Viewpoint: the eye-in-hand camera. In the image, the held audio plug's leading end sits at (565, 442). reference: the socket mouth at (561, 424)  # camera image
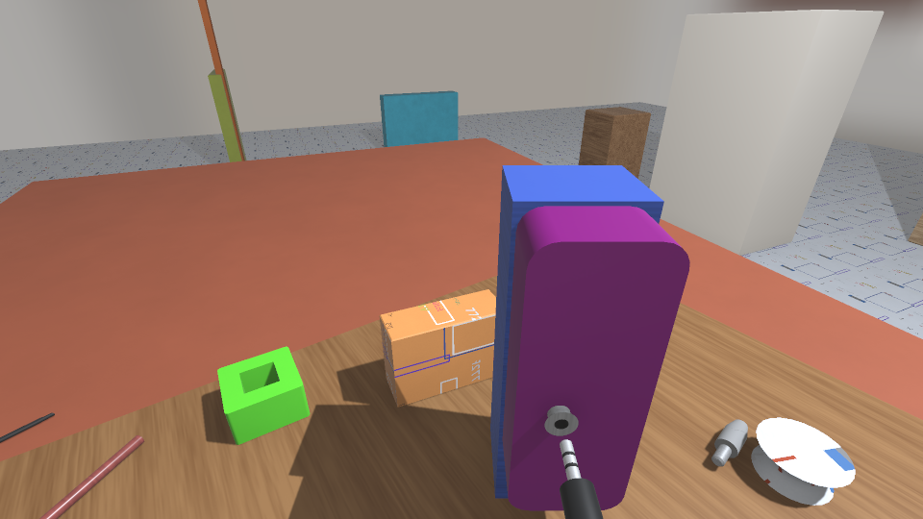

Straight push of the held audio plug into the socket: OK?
Yes. It's lined up and straight, so guide it straight in.
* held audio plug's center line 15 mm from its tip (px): (577, 492)
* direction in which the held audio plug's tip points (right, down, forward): [0.01, -0.47, 0.88]
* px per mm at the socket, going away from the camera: 2.3
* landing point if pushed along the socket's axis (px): (560, 423)
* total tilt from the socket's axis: 0 degrees
